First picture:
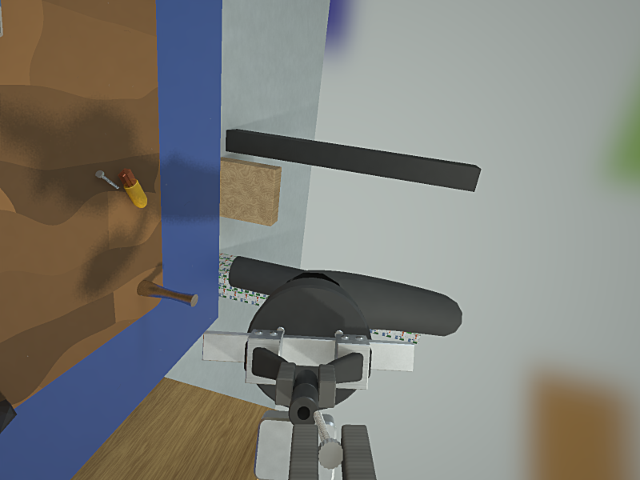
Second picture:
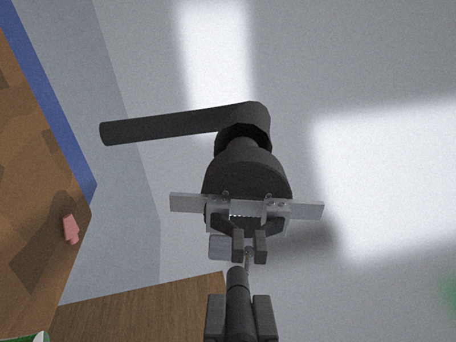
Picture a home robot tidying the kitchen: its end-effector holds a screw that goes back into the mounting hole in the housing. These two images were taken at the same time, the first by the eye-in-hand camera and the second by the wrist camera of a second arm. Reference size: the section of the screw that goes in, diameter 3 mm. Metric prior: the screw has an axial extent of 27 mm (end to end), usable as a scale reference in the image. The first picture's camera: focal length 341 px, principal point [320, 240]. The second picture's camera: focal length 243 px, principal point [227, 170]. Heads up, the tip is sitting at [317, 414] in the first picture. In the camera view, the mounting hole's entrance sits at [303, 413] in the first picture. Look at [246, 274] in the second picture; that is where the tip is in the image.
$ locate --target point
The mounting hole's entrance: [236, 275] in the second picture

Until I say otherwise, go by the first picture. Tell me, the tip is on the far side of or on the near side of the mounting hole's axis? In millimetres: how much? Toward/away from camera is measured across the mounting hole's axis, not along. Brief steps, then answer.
Tip at [317, 414], mounting hole at [303, 413]
Gap along the axis ≈ 1.4 mm
Pushed straight in, it lands at [317, 413]
Its miss has a component of 0.0 px to the far side
Scale that way ≈ 3.02 px/mm
Offset = 0.0 / 3.02 = 0.0 mm
=> 0.0 mm
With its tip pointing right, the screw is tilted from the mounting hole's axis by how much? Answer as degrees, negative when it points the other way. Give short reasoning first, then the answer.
Tip at [317, 414]
20 mm back along its center line: [326, 442]
If it were straight, that would be at [318, 437]
The difference has a component of 8.7 px right
At about 3.42 px/mm, that's 8.7 / 3.42 = 2.5 mm
Its tail end leans asin(2.5 / 20) = 7° that way, so its tip points left
=> -7
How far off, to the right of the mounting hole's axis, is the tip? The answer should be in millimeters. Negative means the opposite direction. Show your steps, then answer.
Tip at [317, 414], mounting hole at [303, 413]
Gap along the axis ≈ 1.4 mm
Pushed straight in, it lands at [317, 413]
Its miss has a component of 13.8 px right
Scale that way ≈ 2.82 px/mm
Offset = 13.8 / 2.82 = 4.9 mm
=> +4.9
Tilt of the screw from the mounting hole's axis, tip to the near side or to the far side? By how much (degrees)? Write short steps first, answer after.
Tip at [317, 414]
20 mm back along its center line: [326, 442]
If it were straight, that would be at [318, 437]
The difference has a component of 5.0 px to the far side
At about 3.71 px/mm, that's 5.0 / 3.71 = 1.3 mm
Its tail end leans asin(1.3 / 20) = 4° that way, so its tip points to the near side
=> 4° to the near side
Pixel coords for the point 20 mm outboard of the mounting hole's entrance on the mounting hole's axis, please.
[301, 435]
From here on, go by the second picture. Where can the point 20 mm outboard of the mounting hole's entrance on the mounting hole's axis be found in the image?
[235, 258]
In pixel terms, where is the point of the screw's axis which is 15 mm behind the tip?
[247, 260]
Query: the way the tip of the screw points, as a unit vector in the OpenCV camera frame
[-0.13, 0.13, -0.98]
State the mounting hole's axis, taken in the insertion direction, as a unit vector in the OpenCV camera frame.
[0.00, 0.07, -1.00]
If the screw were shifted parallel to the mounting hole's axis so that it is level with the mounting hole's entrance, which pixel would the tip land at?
[246, 275]
